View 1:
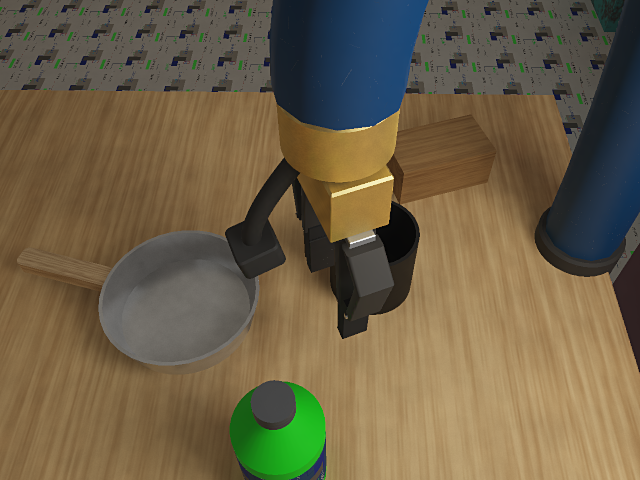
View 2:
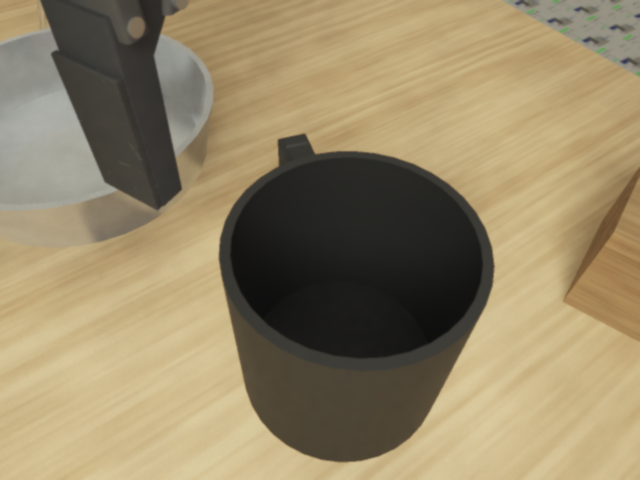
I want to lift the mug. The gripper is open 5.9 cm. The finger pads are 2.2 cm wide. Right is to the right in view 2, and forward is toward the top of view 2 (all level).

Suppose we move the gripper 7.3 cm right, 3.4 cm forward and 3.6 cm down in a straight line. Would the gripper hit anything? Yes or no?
Yes
